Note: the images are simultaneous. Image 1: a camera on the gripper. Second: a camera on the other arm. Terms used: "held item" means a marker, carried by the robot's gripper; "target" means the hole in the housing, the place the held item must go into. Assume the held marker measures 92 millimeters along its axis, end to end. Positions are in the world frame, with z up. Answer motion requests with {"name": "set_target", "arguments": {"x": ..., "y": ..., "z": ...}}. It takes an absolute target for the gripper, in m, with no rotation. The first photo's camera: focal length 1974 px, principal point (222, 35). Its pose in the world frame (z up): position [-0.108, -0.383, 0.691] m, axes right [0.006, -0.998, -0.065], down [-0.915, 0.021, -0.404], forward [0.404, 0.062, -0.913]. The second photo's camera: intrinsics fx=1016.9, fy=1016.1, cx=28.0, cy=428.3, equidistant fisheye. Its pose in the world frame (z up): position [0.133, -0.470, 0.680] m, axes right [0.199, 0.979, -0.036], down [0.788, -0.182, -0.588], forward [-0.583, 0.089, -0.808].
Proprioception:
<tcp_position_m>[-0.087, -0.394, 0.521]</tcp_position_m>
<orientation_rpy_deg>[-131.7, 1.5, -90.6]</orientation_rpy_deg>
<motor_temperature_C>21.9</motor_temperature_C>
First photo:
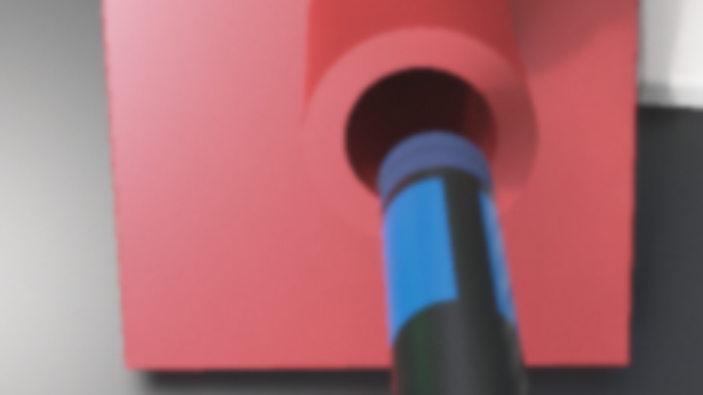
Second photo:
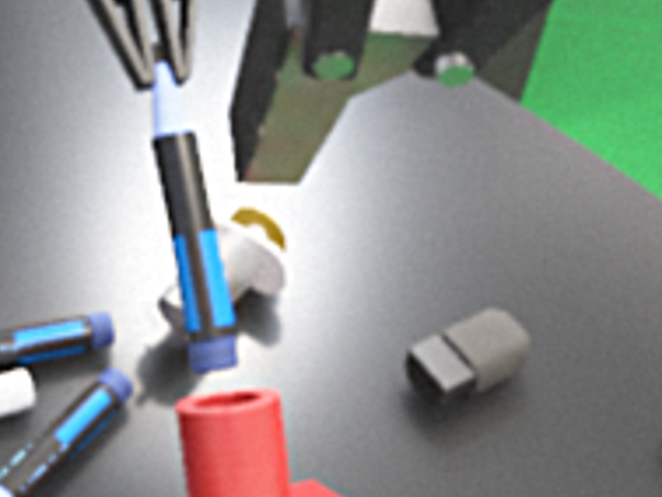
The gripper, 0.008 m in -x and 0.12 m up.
{"name": "set_target", "arguments": {"x": -0.095, "y": -0.394, "z": 0.641}}
